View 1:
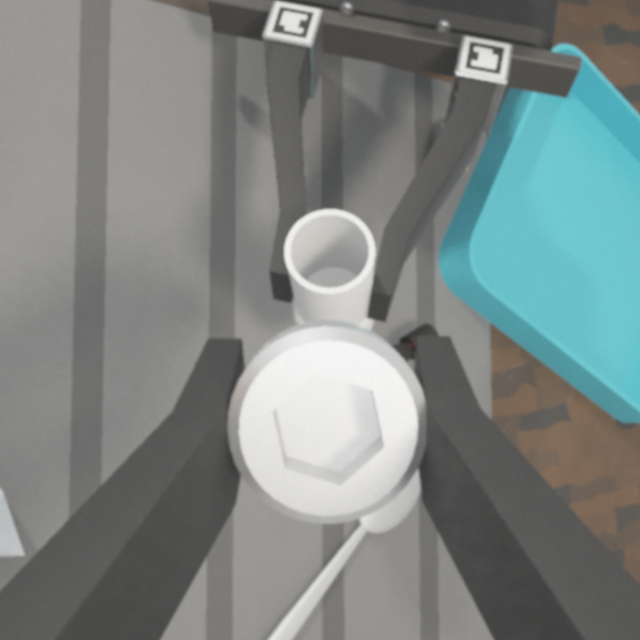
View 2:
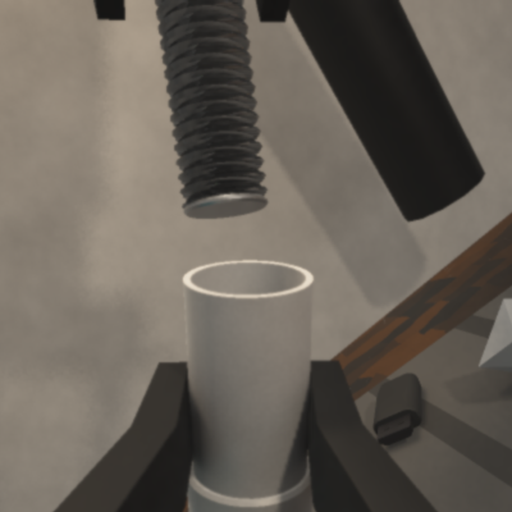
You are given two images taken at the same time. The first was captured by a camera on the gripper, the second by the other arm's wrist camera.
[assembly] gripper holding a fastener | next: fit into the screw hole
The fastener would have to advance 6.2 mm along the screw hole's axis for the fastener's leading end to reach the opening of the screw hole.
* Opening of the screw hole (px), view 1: [329, 250]
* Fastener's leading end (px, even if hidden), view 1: [323, 363]
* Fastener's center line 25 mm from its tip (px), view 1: [324, 379]
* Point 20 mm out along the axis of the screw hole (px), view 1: [327, 219]
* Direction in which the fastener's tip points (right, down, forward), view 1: [-0.05, -0.10, 0.99]
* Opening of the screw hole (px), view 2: [248, 277]
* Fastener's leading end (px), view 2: [226, 210]
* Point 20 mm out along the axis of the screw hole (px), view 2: [247, 164]
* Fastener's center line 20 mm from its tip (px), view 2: [214, 119]
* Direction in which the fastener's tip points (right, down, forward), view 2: [0.12, 0.99, 0.08]
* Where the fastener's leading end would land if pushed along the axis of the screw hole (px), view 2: [227, 237]
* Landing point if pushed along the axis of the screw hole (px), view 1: [324, 369]
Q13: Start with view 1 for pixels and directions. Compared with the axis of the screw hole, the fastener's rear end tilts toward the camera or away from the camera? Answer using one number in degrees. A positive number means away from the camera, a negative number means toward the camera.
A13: -21.9
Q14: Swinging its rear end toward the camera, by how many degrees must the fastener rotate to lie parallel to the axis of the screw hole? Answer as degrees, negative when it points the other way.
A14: -21.9
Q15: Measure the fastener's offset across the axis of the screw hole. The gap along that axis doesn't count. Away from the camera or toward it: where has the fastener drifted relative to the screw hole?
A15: Toward it
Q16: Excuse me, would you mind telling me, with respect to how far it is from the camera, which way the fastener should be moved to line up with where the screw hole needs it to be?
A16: Farther from the camera
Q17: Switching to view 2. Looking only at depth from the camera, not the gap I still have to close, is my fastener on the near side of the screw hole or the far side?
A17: It's on the far side.
